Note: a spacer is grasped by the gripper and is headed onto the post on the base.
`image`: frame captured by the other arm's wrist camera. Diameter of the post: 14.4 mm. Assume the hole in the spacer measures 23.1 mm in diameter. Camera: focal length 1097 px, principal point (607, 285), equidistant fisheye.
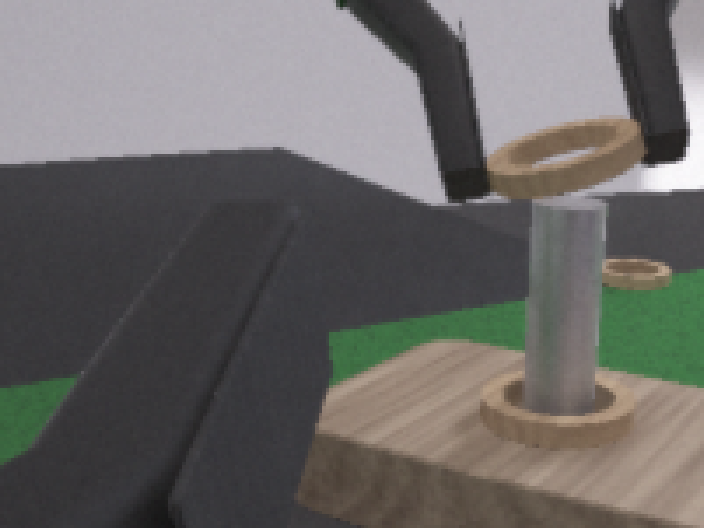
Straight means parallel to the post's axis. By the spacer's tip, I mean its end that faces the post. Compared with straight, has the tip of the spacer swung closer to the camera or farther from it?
farther

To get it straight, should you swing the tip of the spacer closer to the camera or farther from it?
closer

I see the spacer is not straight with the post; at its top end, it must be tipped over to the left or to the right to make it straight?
It must be tipped to the right.

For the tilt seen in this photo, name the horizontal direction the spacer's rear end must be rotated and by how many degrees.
Right, 17°
